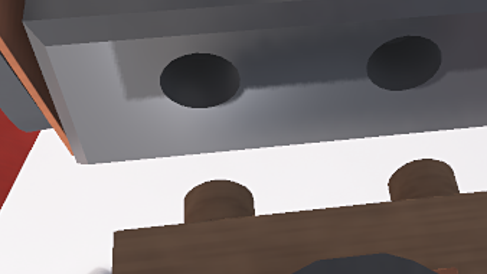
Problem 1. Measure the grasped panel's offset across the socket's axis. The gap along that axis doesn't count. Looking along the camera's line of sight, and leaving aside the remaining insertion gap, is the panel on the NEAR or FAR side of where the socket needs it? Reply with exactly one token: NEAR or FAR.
FAR
